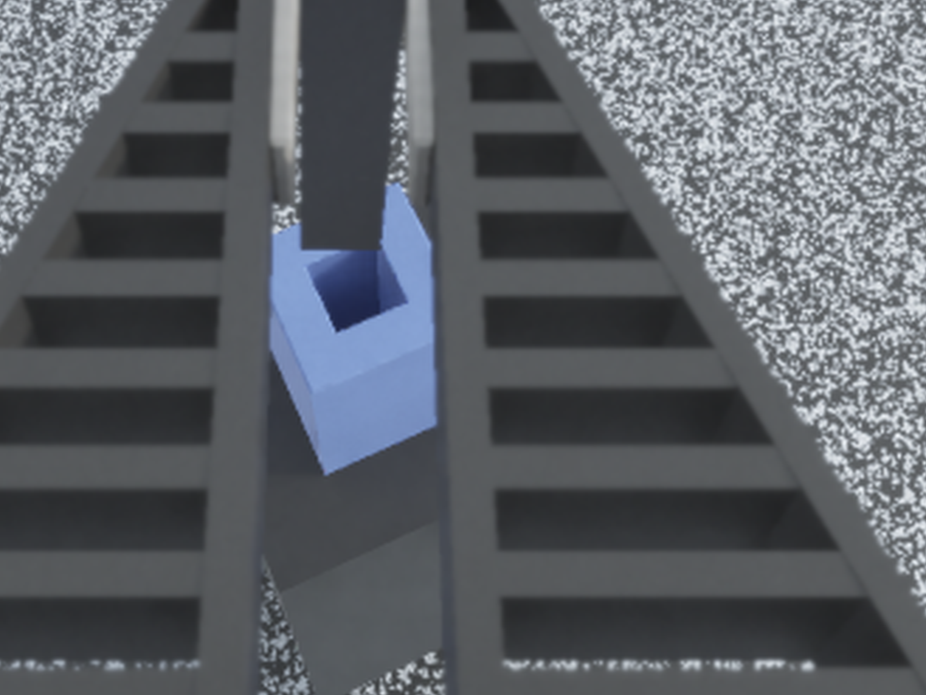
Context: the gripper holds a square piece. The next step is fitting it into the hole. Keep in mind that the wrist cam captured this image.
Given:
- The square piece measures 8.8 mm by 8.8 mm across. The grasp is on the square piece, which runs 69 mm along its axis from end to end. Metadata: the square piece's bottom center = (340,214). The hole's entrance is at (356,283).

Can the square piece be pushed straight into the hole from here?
No. Swing the square piece's back end 4° left, pivoting on its bottom. Turn it 24° counterclockwise, as seen from its back end. Move the square piece 1 mm right and 4 mm away from the camera. Then push it straight in.
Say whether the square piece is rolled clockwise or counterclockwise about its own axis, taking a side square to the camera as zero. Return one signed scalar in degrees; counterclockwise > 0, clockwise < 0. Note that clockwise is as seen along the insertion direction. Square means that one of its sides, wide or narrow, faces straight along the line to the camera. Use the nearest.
+2
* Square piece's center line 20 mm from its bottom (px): (344,124)
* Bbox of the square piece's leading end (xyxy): [300, 178, 380, 251]
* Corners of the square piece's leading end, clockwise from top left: (302,178), (380,179), (380,251), (300,250)
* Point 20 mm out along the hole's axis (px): (350,218)
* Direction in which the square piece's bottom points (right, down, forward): [-0.03, 0.55, 0.84]
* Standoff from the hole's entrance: 30 mm
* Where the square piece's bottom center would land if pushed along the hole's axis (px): (350,312)
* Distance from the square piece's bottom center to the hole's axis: 4 mm
